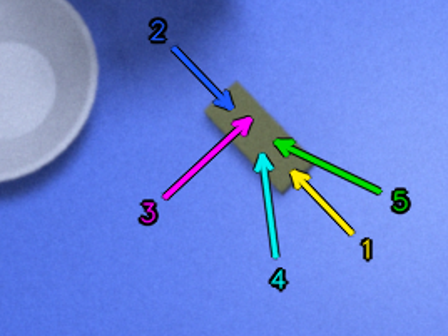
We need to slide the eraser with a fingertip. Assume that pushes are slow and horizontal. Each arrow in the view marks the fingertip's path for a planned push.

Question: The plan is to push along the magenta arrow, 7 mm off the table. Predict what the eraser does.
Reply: It slides, and turns clockwise by about 40° (seen from above).
